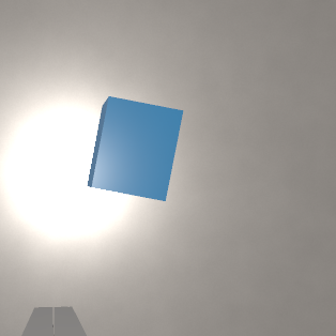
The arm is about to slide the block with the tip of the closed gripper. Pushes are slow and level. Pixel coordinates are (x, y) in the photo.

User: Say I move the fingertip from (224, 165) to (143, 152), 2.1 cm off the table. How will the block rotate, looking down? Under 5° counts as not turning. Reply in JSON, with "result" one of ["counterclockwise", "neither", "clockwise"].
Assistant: {"result": "neither"}
